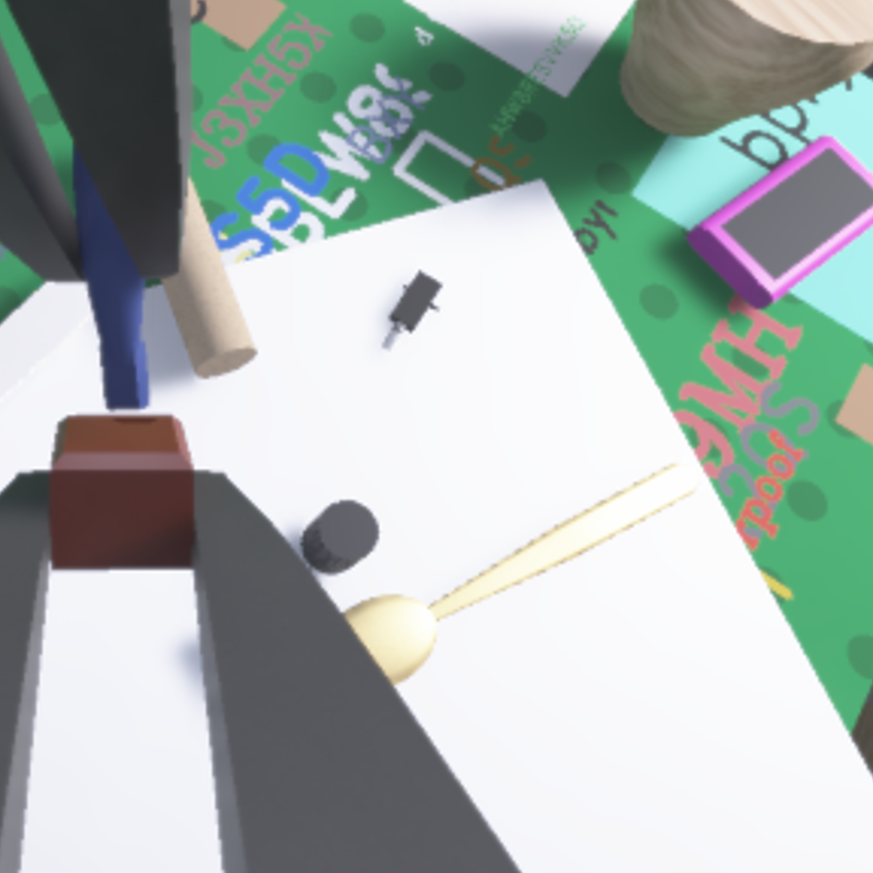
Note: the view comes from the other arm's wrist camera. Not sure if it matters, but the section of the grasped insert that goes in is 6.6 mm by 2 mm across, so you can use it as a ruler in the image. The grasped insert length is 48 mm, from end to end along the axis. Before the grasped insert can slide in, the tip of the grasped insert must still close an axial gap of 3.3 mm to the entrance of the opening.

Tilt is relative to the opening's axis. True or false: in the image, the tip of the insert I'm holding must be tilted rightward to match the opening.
False
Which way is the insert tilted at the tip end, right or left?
Right
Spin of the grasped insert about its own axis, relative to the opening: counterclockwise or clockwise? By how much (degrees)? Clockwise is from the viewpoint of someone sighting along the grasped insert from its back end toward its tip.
Unclear from this view: probably between 23° clockwise and 7° counterclockwise. A closer look or another angle would help.
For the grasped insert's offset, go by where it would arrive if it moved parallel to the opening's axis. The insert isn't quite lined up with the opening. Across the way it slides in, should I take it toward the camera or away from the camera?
away
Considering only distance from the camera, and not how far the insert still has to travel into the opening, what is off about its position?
It is too close to the camera
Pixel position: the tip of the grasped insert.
(126, 409)
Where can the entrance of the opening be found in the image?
(135, 420)
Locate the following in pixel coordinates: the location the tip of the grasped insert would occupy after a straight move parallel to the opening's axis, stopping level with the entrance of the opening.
(126, 431)
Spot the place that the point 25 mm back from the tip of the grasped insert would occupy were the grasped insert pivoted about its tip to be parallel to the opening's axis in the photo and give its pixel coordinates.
(126, 228)
